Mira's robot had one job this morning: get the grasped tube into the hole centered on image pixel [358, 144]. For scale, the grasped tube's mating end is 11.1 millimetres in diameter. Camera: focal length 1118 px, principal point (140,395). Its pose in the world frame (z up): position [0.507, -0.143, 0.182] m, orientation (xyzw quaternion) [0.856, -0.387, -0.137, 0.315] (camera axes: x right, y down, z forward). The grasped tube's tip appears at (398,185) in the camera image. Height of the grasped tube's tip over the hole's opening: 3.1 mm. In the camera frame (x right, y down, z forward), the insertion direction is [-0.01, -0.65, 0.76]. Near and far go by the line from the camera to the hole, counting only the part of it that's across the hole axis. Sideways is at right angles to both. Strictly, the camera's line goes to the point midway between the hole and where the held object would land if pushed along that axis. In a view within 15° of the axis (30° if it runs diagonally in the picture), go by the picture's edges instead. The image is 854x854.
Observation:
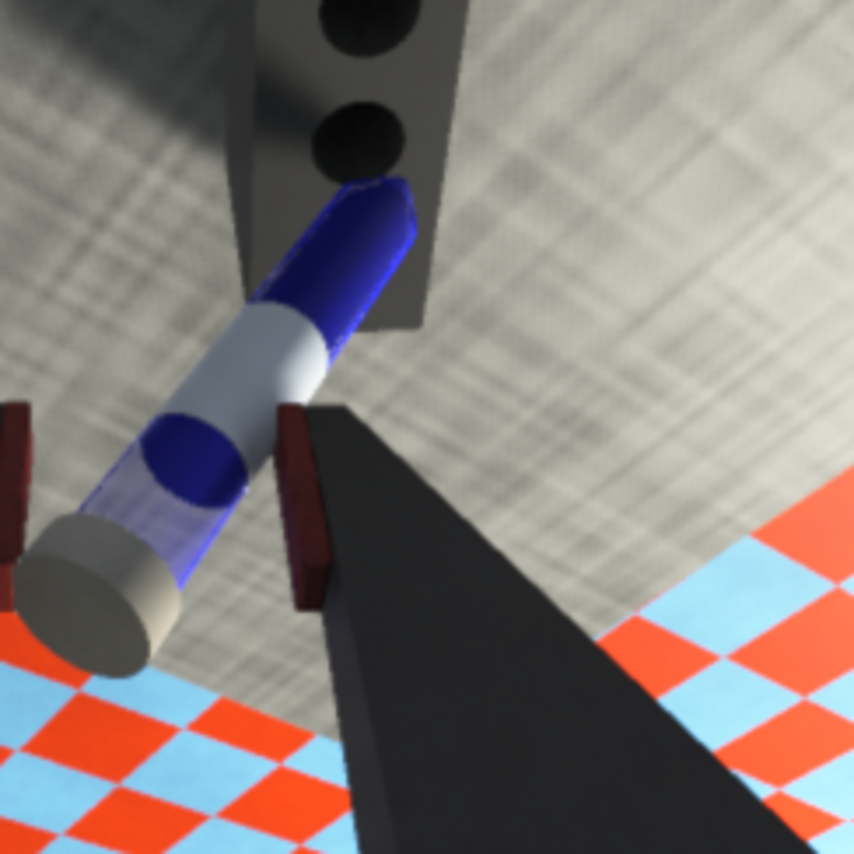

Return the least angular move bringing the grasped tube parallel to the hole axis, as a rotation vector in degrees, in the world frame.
[22, 19, 0]
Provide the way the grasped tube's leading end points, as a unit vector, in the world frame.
[0.31, -0.37, -0.87]
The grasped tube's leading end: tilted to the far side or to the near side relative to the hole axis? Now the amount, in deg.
14° to the far side
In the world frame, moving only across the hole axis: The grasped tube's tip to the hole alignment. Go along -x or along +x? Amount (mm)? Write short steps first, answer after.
Move right ≈ -3.0 mm, along [0.91, -0.41, 0.00]
Move to the far side ≈ -6.0 mm, along [-0.41, -0.91, 0.00]
x: -3.0 × 0.91 + -6.0 × -0.41 = -0.3 mm
Answer: 0.3 mm -x
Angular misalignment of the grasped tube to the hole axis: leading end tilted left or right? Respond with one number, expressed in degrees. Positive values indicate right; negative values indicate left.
26
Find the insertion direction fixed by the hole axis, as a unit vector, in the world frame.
[0.00, 0.00, -1.00]
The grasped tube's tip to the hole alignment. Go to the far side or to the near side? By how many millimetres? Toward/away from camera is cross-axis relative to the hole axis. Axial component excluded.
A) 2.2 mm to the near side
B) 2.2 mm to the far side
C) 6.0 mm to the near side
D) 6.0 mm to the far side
C
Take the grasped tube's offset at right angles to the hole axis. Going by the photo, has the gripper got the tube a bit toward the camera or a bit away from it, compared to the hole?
A bit away from the camera, 6.0 mm.
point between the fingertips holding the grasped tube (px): (153,425)
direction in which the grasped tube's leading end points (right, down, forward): [0.48, -0.56, 0.68]
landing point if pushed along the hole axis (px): (393,173)
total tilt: 29°
